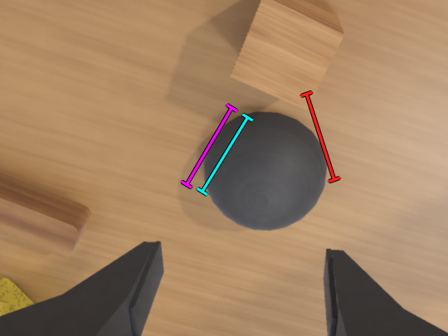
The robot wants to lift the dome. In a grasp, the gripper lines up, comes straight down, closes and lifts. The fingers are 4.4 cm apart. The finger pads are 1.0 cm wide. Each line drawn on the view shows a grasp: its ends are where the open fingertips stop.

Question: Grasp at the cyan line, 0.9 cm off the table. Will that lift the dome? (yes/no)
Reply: no
